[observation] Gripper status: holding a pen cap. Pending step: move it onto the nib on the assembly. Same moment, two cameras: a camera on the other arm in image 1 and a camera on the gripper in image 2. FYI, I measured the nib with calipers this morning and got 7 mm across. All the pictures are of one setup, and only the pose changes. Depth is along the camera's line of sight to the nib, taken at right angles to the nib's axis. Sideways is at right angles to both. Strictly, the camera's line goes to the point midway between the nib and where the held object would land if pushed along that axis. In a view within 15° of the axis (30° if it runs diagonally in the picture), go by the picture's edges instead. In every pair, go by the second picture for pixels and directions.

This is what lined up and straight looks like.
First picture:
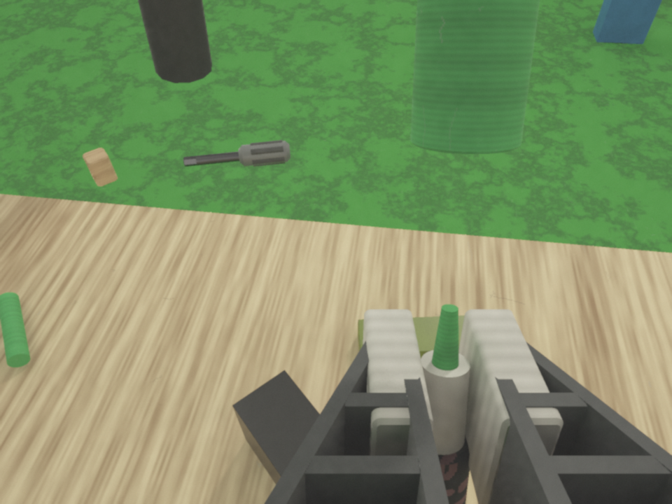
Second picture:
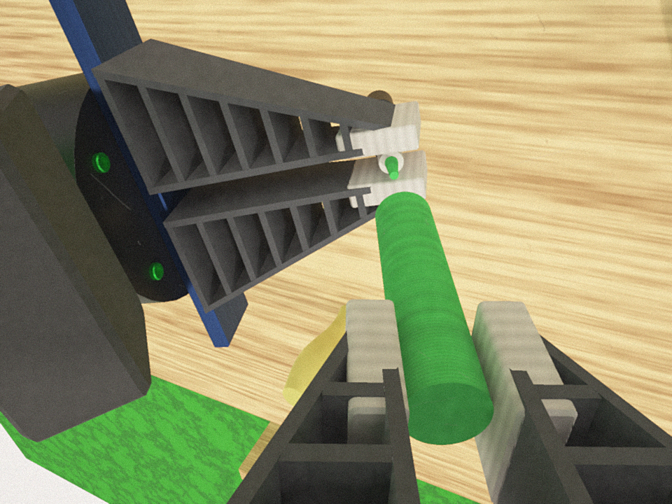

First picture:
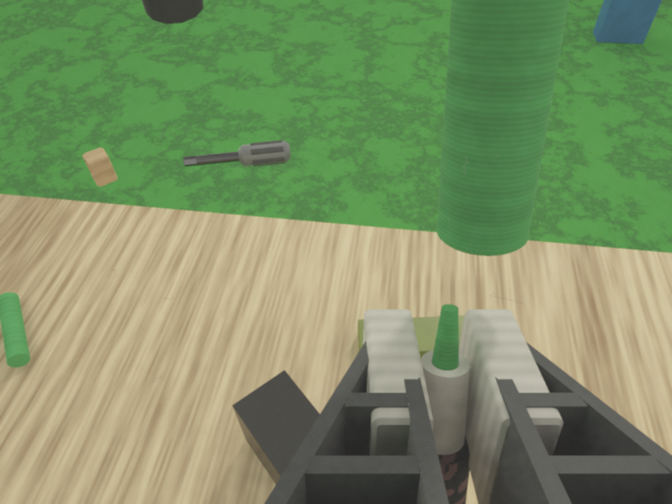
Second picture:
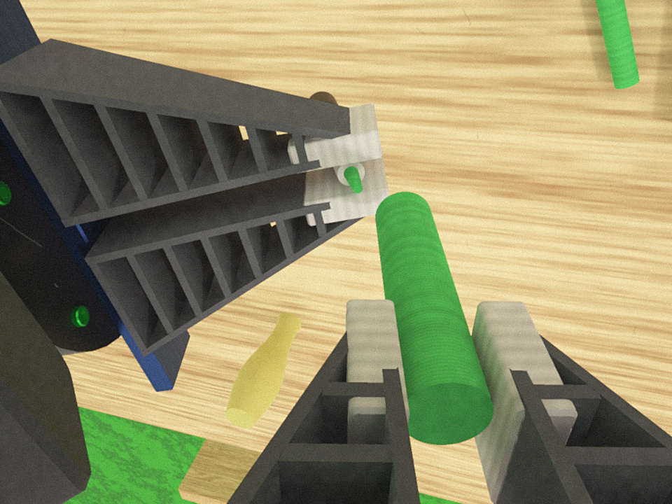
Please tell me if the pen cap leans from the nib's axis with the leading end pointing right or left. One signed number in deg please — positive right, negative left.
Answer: 8

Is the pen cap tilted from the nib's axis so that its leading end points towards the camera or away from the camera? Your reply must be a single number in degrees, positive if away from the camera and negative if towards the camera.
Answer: 4

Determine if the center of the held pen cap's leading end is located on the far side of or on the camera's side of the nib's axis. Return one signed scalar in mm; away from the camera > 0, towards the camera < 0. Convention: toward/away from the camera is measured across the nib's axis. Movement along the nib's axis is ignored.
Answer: 6.8

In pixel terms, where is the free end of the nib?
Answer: (358, 189)

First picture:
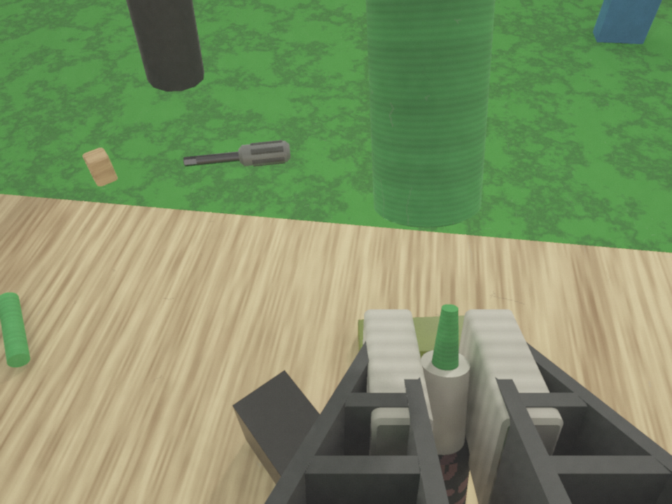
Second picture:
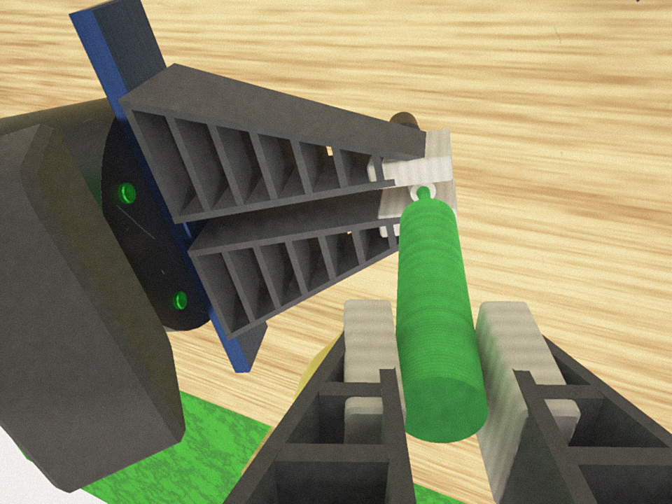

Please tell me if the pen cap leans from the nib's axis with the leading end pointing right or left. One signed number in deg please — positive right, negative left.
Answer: 6

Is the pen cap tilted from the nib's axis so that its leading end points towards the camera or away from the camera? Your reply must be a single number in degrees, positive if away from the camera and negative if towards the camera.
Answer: 4

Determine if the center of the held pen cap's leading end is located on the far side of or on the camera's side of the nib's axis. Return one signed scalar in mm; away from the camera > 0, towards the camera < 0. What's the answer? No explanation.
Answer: -4.2

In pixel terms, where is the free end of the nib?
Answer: (427, 207)

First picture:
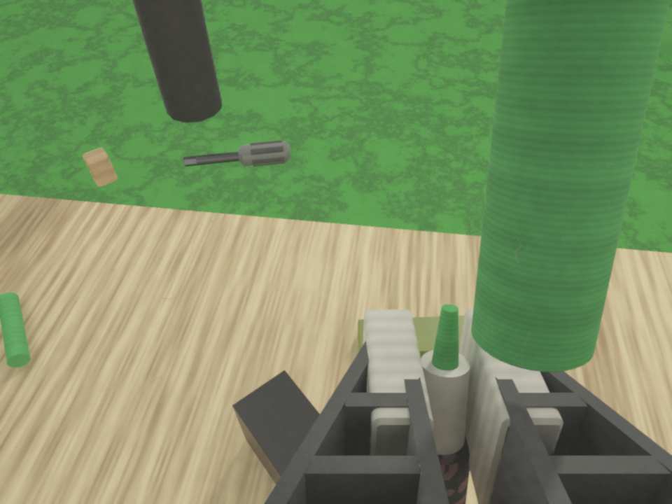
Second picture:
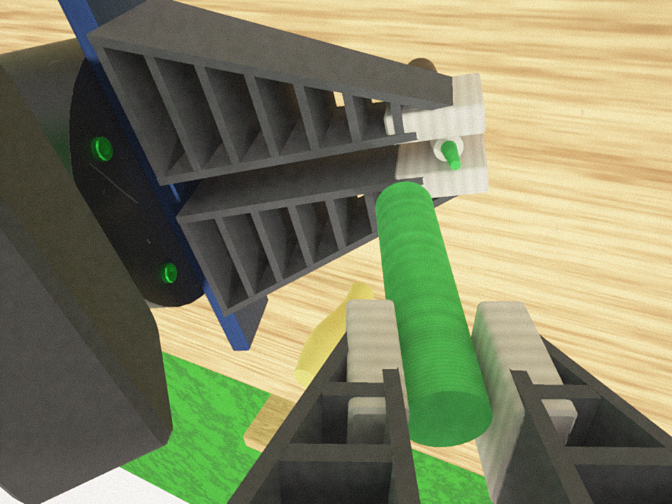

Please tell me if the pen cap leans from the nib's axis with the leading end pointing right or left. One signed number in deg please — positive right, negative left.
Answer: 0

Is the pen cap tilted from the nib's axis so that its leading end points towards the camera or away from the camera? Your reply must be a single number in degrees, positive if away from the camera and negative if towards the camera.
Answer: 0

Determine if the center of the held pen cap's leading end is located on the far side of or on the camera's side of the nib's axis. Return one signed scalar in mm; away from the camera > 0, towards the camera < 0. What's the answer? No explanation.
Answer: 4.0

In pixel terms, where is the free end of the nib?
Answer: (455, 165)
